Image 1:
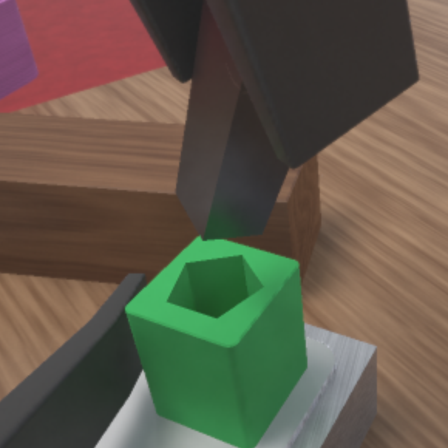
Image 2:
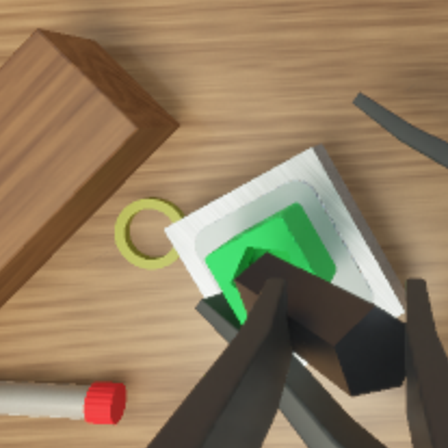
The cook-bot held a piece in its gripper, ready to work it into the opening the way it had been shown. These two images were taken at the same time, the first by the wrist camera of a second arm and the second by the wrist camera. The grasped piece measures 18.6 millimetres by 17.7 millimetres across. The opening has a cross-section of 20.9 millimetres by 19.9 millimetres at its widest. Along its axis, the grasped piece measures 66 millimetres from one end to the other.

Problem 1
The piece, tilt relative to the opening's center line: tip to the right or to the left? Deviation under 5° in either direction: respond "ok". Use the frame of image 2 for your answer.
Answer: left
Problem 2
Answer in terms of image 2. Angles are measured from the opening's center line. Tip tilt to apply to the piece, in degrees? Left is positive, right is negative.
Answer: -30.3°
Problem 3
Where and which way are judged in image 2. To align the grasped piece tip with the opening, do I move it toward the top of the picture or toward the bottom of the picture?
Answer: down
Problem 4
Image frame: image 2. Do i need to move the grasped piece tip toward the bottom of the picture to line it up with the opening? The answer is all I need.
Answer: yes
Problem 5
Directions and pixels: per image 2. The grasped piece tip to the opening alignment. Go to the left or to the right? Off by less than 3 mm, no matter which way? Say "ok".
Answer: left
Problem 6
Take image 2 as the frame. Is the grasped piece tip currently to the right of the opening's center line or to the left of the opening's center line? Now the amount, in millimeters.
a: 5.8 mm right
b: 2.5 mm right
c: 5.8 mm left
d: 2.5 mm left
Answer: a
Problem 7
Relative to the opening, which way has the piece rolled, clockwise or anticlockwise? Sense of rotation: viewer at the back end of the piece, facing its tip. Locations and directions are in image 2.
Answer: clockwise
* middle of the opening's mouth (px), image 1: x=215, y=284
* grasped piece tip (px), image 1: x=225, y=201
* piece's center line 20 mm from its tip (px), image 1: x=241, y=146
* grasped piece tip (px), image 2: x=267, y=286
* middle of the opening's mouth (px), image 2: x=264, y=277
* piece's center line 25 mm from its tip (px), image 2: x=301, y=306
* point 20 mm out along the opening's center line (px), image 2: x=250, y=293
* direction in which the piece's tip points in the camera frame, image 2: [-0.50, -0.10, 0.86]
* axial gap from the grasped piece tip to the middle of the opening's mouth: 24.2 mm
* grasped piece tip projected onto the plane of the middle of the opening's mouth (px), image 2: x=283, y=267
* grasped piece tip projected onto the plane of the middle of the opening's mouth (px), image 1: x=240, y=292
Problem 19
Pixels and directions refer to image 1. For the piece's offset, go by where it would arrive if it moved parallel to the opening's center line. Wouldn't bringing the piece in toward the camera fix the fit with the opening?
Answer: No
